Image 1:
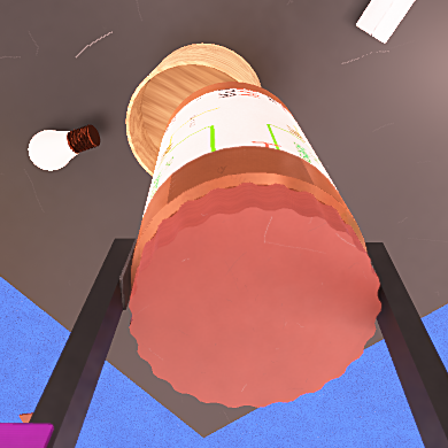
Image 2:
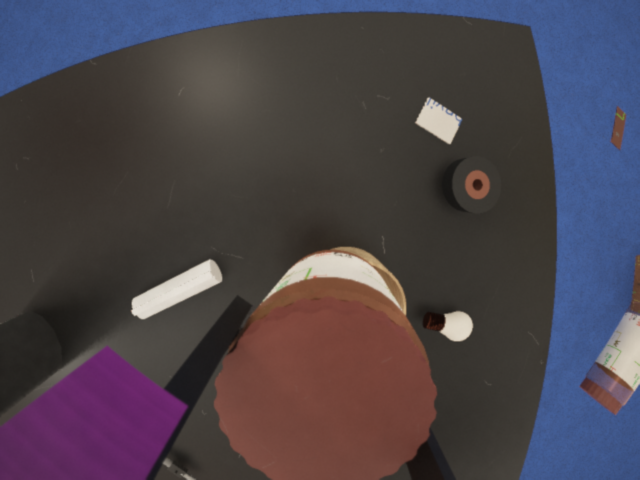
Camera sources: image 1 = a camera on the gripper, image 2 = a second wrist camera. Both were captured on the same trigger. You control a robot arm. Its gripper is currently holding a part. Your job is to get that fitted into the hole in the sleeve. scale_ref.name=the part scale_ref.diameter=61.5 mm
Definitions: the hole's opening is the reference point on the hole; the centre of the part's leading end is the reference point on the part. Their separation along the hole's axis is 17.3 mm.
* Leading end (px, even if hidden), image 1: (231,148)
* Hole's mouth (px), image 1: (195,130)
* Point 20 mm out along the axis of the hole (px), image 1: (189,145)
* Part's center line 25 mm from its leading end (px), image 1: (234,170)
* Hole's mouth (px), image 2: (353,312)
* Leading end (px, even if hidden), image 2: (332,303)
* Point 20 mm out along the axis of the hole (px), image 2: (358,324)
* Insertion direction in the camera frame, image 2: [-0.04, -0.11, 0.99]
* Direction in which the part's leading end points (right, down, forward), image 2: [0.05, -0.06, 1.00]
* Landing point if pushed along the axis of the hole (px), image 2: (330,294)
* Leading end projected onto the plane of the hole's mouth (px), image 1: (233,135)

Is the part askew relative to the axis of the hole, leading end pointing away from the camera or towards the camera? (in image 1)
Away

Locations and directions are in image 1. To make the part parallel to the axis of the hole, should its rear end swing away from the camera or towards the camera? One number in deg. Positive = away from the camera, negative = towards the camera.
+2

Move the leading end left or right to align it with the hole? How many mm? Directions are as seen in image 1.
18.5 mm left

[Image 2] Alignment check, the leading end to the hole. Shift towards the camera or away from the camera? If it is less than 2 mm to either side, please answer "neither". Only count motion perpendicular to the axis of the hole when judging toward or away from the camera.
Away

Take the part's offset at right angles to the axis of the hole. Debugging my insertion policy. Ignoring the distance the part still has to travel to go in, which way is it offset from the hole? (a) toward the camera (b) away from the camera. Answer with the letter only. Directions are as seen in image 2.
a
